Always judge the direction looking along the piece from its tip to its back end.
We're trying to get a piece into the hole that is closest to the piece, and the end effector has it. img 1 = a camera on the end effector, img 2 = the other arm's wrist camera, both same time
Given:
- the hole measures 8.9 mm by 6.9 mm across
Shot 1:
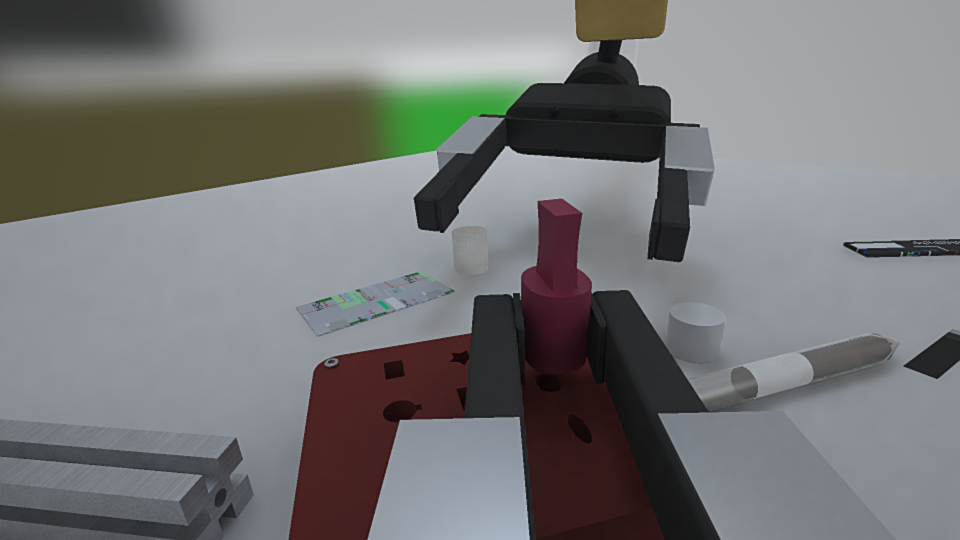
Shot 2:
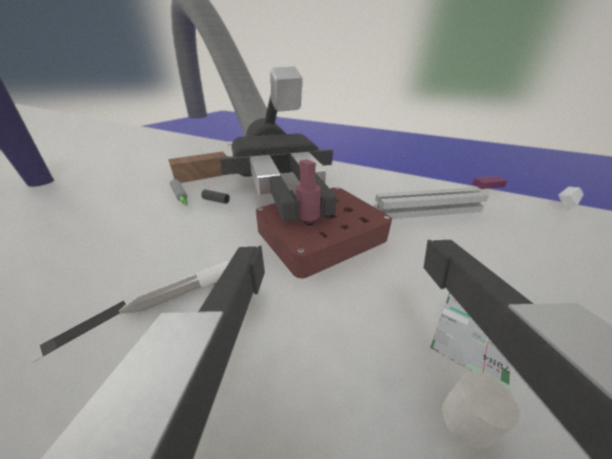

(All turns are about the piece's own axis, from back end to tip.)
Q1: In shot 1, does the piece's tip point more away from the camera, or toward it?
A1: Away
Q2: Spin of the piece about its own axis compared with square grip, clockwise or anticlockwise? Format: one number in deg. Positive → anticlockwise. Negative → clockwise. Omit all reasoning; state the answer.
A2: -15
